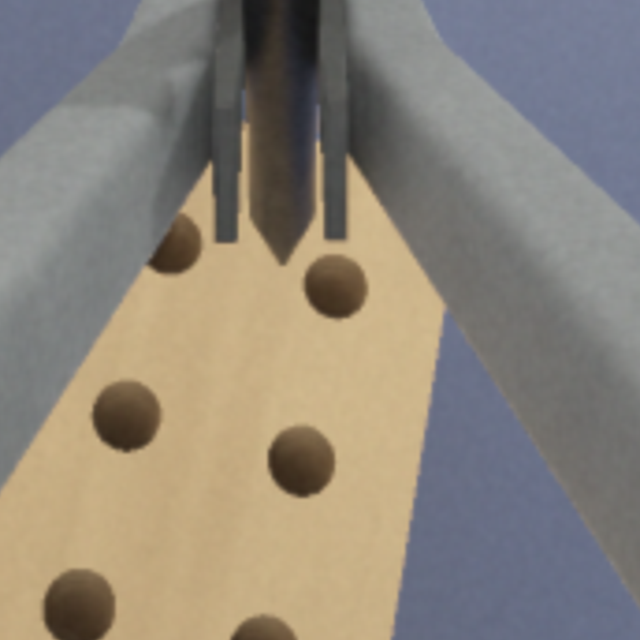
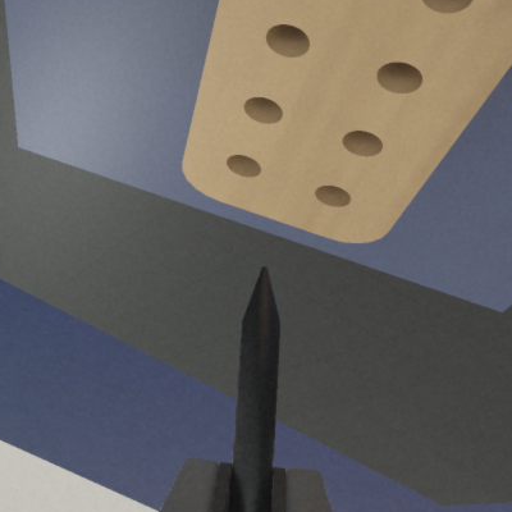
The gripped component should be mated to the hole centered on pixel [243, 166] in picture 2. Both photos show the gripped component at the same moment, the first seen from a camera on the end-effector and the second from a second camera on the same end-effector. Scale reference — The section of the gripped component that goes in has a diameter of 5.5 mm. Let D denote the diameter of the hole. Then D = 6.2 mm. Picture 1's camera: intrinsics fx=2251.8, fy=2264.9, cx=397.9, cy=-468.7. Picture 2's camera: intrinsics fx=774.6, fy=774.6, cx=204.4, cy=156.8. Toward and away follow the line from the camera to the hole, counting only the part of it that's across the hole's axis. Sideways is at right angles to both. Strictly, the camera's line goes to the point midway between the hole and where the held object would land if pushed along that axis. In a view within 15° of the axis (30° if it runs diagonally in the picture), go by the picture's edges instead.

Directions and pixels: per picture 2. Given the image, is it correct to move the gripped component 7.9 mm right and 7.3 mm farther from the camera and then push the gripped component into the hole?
Not yet. That move goes the wrong way. Swing the gripped component's back end 12° left and 8° closer to the camera, pivoting on its tip. Move the gripped component 7.9 mm left and 7.3 mm farther from the camera. Then slide it straight in.
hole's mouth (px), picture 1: (335, 286)
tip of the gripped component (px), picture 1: (282, 261)
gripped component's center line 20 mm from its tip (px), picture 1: (281, 126)
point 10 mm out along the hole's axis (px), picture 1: (358, 246)
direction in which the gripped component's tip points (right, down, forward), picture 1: [-0.03, 0.74, 0.67]
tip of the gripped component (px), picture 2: (264, 267)
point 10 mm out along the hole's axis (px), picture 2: (227, 213)
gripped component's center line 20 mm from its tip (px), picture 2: (256, 407)
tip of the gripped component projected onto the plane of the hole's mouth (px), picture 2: (296, 155)
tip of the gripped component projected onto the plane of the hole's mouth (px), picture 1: (239, 346)

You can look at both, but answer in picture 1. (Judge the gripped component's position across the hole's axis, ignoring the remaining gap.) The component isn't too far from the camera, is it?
No, it isn't.

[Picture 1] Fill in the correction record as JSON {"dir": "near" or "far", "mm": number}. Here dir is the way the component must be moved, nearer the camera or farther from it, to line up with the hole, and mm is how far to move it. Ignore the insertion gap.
{"dir": "far", "mm": 9.5}
